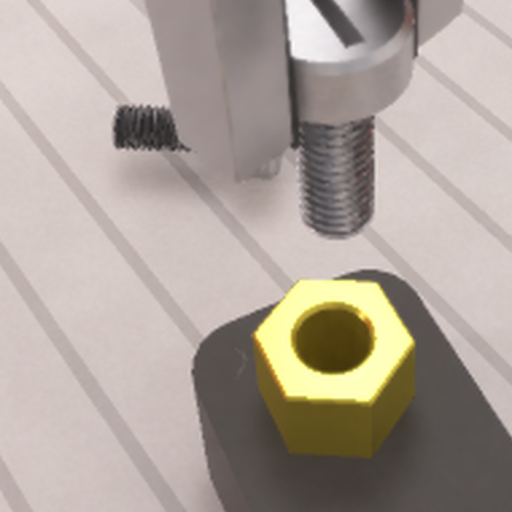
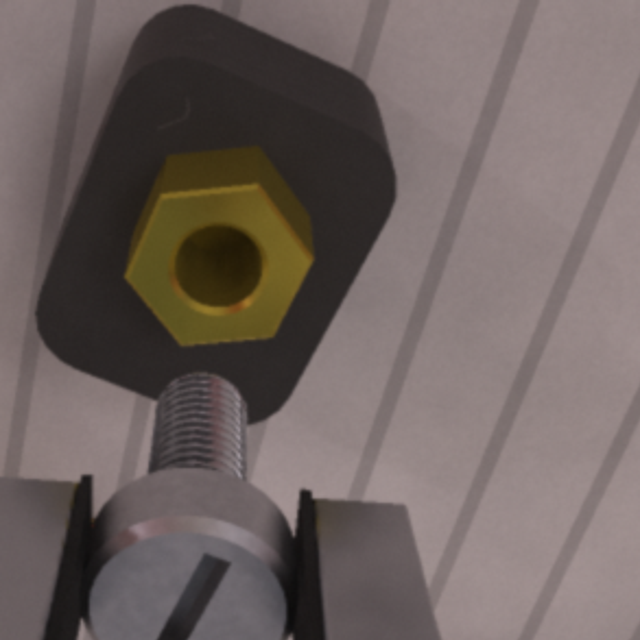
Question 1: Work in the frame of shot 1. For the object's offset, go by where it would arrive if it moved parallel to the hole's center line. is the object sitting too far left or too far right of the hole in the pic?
too far right
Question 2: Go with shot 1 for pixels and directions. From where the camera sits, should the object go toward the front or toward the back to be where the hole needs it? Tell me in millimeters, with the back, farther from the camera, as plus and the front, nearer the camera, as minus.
+2.1 mm
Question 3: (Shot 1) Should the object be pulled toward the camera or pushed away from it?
pushed
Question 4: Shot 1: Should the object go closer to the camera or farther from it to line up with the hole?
Farther
